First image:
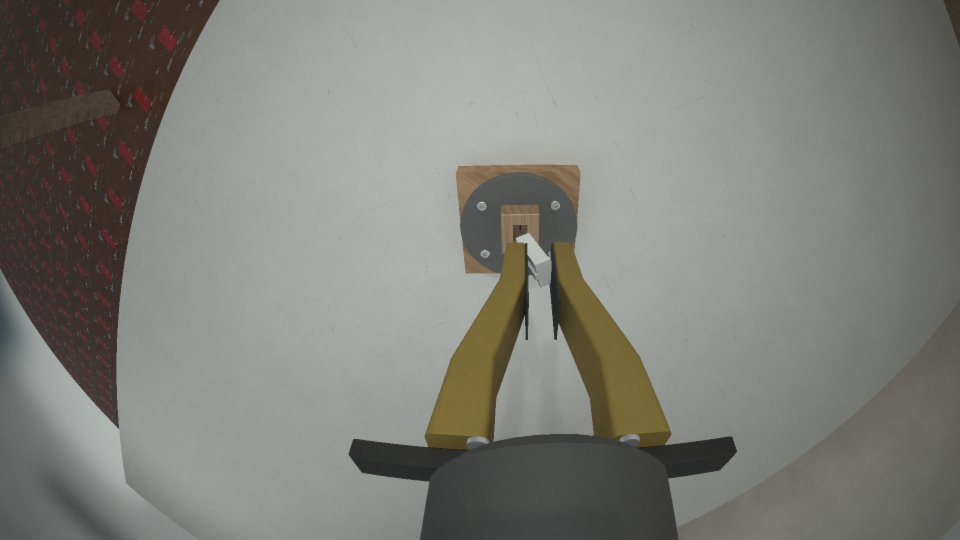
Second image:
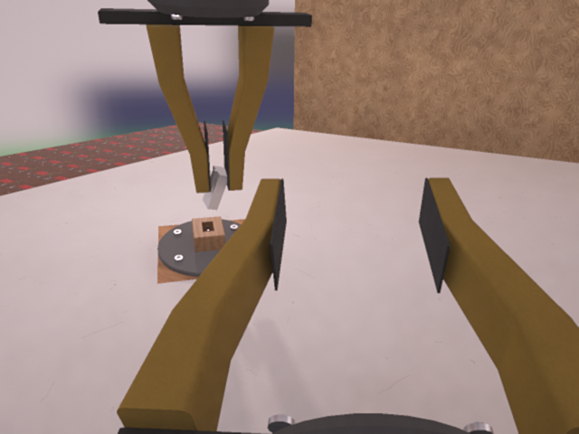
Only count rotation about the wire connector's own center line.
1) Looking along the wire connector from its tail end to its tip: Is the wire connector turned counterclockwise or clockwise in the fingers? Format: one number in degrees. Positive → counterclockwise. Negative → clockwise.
+12.7

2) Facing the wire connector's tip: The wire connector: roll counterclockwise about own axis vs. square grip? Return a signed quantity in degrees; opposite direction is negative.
-12.7

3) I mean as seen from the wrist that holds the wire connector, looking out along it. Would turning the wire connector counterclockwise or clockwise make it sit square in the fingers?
Clockwise
